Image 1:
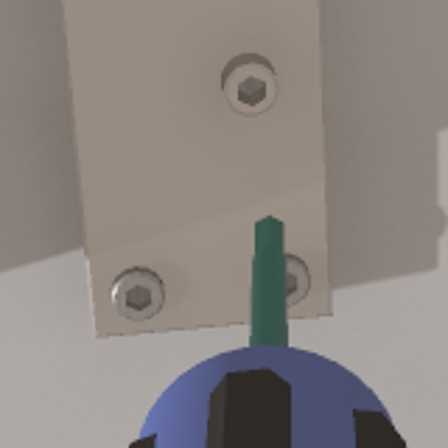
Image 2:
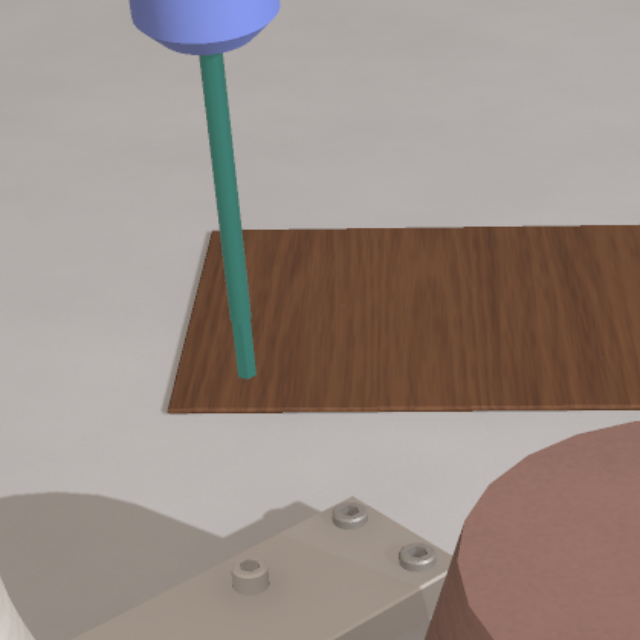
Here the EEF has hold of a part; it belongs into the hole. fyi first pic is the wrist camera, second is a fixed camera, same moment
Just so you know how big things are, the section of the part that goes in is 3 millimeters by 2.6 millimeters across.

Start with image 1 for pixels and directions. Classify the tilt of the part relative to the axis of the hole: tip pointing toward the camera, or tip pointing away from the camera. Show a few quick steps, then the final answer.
Tip at [269, 230]
30 mm back along its center line: [268, 340]
If it were straight, that would be at [310, 380]
The difference has a component of 47.6 px toward the camera
At about 11.21 px/mm, that's 47.6 / 11.21 = 4.2 mm
Its back end leans asin(4.2 / 30) = 8° that way, so its tip points away from the camera
Final answer: Away
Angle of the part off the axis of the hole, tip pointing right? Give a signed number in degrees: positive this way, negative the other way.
4
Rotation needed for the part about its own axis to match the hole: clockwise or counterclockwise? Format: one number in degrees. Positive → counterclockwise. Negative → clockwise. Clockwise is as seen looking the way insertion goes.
3
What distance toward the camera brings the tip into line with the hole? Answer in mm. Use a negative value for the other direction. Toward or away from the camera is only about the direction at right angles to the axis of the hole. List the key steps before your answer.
Image 1: tip at [269, 230], hole at [251, 91]
Image 2: tip at [247, 373], hole at [249, 565]
Let g be the gap along the axis, d the offset away from image 1's camera, and s the offset to the right in image 1
s ≈ -2.1 mm
In image 1 it looks 12.4 mm out along the axis: 0.35 g + 0.94 d + 0.01 s = 12.4
In image 2 it looks 27.6 mm out along the axis: 0.81 g + 0.44 d + 0.39 s = 27.6
Solving: g = 35.0 mm, d = 0.2 mm
Final answer: 0.2
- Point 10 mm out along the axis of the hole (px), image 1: [262, 125]
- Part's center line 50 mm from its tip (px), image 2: [211, 58]
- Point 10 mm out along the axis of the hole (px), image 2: [245, 512]
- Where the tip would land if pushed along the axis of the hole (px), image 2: [260, 569]
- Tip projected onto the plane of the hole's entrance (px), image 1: [232, 97]
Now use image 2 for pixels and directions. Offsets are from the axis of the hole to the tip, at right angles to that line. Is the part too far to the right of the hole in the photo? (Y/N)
Y
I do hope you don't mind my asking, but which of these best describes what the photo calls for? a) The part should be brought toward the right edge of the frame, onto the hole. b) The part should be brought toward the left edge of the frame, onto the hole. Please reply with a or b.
b
